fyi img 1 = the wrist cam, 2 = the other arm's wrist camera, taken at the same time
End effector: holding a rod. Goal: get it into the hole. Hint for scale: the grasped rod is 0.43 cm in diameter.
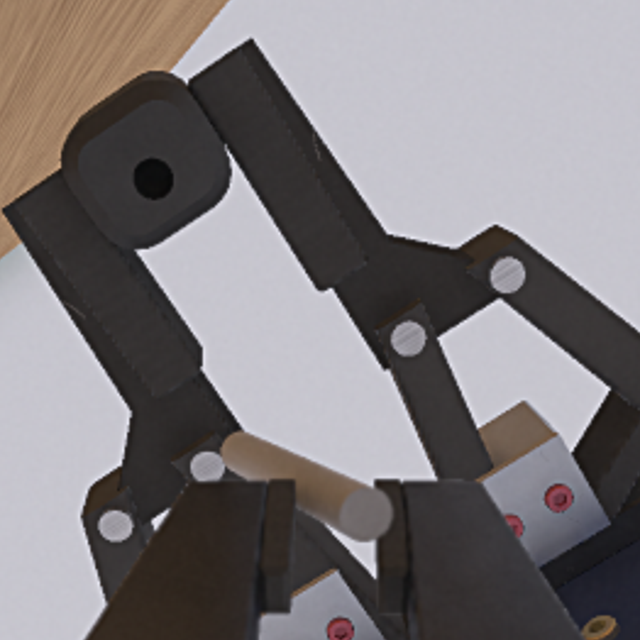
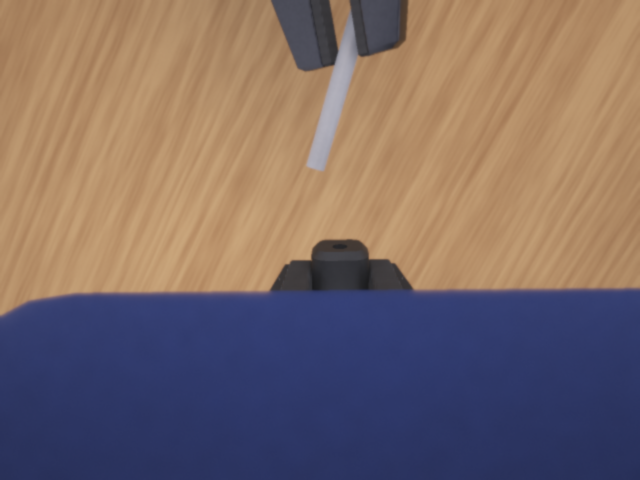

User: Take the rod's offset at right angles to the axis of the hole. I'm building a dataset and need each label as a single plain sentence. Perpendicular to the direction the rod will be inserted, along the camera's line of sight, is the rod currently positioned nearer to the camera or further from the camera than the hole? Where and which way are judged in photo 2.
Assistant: It is positioned nearer to the camera.

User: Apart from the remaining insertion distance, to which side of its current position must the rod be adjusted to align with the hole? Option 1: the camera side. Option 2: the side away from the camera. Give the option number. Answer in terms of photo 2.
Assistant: 2

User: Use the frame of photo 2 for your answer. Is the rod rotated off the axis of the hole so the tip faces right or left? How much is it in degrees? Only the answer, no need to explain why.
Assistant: Left, 18°

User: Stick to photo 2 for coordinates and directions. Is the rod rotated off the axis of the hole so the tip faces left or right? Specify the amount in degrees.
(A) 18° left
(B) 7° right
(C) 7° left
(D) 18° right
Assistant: A

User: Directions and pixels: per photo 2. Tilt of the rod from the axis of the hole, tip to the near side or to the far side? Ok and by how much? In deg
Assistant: Near side, 3°
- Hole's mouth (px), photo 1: [153, 179]
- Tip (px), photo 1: [241, 452]
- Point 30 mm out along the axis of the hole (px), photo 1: [150, 225]
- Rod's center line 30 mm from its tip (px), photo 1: [345, 504]
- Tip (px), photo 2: [315, 168]
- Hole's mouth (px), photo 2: [339, 246]
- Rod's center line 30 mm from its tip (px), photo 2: [353, 34]
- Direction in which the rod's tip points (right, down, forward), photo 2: [-0.28, 0.93, 0.25]
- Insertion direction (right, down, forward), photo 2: [0.02, 0.95, 0.31]
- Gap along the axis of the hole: 28.0 mm
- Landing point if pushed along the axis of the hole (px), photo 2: [318, 277]
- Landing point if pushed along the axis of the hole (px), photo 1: [227, 371]

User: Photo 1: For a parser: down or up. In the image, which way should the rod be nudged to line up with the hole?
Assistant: up

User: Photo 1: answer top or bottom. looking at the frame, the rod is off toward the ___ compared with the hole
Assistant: bottom
